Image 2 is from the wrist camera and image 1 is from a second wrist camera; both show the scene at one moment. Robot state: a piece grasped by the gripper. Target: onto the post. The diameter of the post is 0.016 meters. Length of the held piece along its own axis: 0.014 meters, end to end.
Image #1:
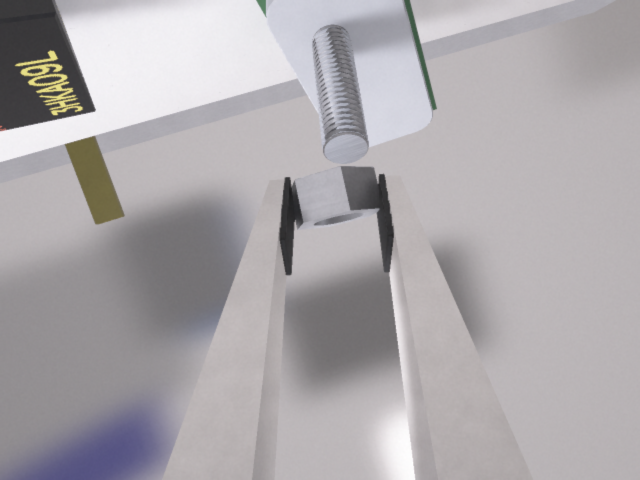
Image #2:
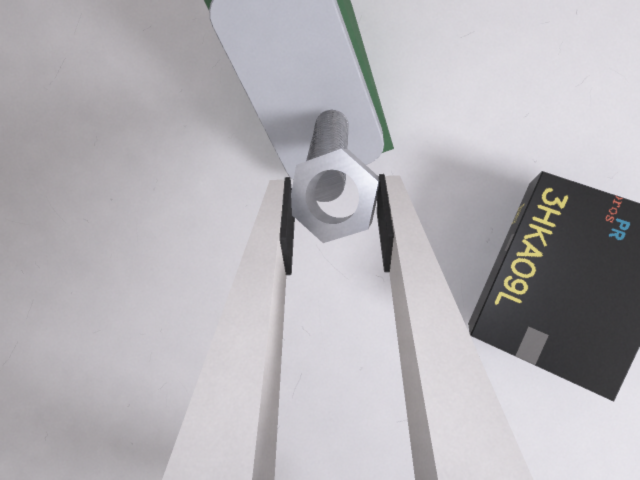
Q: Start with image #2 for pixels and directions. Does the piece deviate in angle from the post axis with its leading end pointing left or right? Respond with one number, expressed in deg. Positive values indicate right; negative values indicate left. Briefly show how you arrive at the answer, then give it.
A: Leading end at (339, 193)
10 mm back along its center line: (334, 195)
If it were straight, that would be at (338, 208)
The difference has a component of 5.5 px left
At about 3.17 px/mm, that's 5.5 / 3.17 = 1.7 mm
Its tail end leans asin(1.7 / 10) = 10° that way, so its leading end points right
Answer: 10

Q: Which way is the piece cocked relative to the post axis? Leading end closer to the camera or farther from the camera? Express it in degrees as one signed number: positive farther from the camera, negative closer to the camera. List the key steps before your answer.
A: Leading end at (339, 193)
10 mm back along its center line: (334, 195)
If it were straight, that would be at (338, 208)
The difference has a component of 10.6 px closer to the camera
At about 2.72 px/mm, that's 10.6 / 2.72 = 3.9 mm
Its tail end leans asin(3.9 / 10) = 23° that way, so its leading end points farther from the camera
Answer: 23

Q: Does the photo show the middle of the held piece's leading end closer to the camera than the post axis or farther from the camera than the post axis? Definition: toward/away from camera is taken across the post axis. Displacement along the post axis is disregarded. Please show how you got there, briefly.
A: Image #2: leading end at (339, 193), post at (323, 184)
Image #1: leading end at (330, 178), post at (345, 149)
Let g be the gap along the axis, d the offset away from image #2's camera, and s the offset to the right in image #2
s ≈ 5.9 mm
In image #2 it looks 2.1 mm out along the axis: 0.48 g + 0.87 d - 0.03 s = 2.1
In image #1 it looks 8.5 mm out along the axis: 0.75 g - 0.64 d - 0.15 s = 8.5
Solving: g = 10.0 mm, d = -2.9 mm
Answer: closer
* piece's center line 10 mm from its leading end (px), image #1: (336, 208)
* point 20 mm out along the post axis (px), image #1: (352, 199)
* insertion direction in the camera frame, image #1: [-0.08, -0.86, 0.51]
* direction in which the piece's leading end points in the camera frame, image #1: [-0.21, -0.97, 0.11]
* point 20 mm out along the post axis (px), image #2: (318, 214)
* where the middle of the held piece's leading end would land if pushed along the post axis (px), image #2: (340, 179)
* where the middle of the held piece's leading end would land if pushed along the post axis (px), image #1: (327, 155)

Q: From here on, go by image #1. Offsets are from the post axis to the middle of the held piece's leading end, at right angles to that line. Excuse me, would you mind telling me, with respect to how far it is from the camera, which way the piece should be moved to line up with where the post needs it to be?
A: Nearer the camera

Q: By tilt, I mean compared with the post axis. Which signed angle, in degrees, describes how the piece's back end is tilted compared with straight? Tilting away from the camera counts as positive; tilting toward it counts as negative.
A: +25°

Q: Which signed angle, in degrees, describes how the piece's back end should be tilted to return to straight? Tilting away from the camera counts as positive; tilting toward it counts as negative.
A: -25°
